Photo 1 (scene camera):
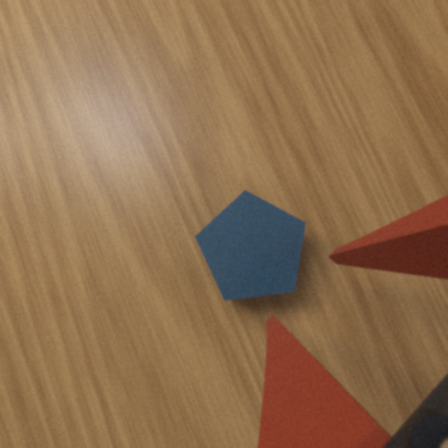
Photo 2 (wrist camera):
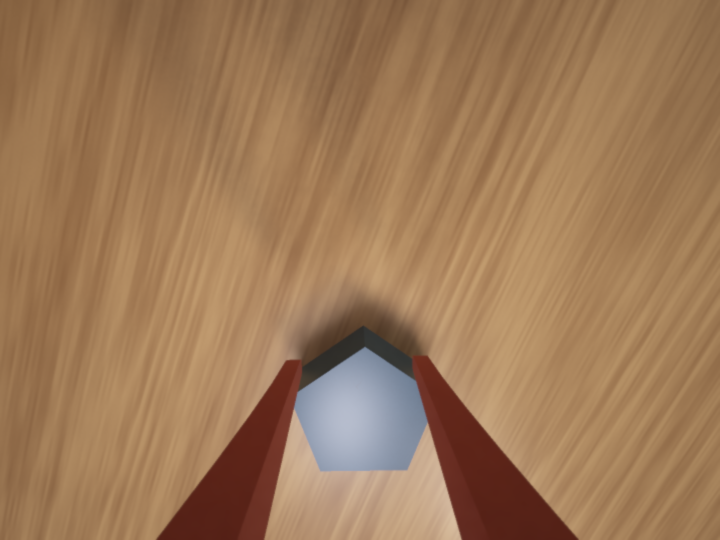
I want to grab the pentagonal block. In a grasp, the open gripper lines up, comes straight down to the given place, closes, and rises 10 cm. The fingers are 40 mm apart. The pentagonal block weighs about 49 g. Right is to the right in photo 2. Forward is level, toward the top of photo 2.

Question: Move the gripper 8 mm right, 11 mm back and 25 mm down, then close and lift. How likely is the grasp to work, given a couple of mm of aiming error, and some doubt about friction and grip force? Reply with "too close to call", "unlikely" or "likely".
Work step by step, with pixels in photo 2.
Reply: Open fingertips: [328, 359] and [419, 356]
Their height above the table: 10 mm
Way in: a finger hits the pentagonal block at [326, 372].
Answer: unlikely

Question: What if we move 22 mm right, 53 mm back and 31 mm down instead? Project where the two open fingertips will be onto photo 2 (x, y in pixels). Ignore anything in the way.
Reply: [361, 433] and [444, 430]

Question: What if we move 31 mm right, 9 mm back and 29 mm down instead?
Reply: [381, 351] and [470, 348]

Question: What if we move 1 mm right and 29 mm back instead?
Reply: [307, 435] and [412, 431]

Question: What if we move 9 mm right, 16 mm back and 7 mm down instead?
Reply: [328, 391] and [430, 388]

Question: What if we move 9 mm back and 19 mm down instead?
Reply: [308, 361] and [404, 358]
